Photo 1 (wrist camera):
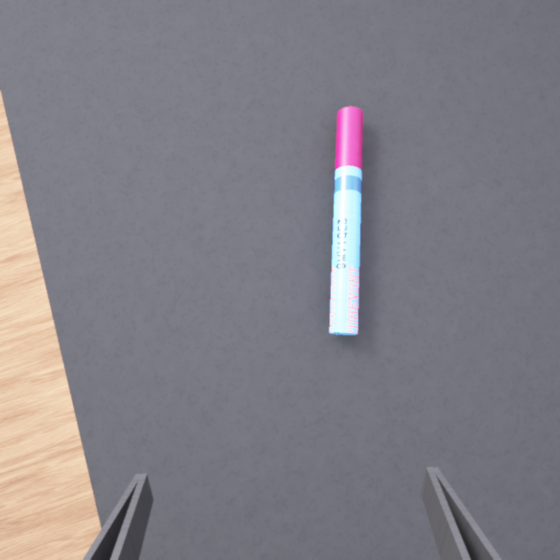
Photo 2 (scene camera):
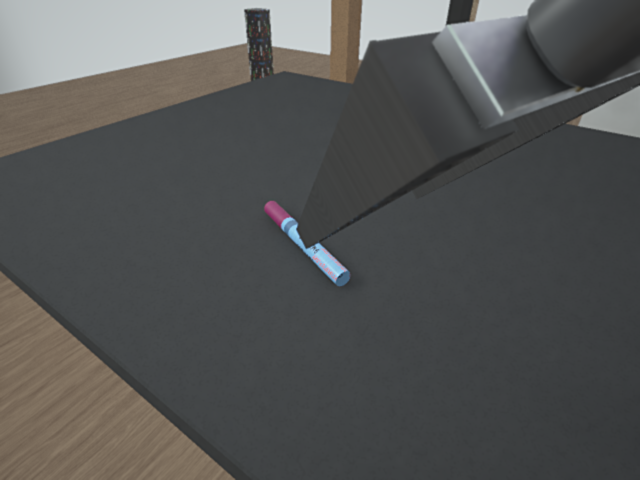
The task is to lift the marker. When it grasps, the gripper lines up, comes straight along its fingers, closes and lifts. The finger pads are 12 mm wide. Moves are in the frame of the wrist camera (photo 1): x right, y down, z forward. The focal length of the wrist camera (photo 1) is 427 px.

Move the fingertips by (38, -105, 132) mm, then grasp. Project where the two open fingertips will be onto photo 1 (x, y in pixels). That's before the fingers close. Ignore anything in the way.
(278, 209) and (413, 206)

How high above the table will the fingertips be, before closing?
9 mm

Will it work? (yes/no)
yes

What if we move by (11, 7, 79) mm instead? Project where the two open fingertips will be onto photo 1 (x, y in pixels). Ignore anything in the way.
(222, 422) and (392, 418)

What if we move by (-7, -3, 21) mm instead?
(148, 448) and (382, 443)

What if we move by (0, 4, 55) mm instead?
(189, 433) and (380, 429)

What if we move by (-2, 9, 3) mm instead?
(146, 511) and (413, 505)

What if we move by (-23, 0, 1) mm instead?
(76, 484) and (346, 478)

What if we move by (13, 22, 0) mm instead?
(193, 559) and (467, 553)

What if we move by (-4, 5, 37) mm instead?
(168, 453) and (380, 448)

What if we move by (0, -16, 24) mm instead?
(170, 408) and (401, 403)
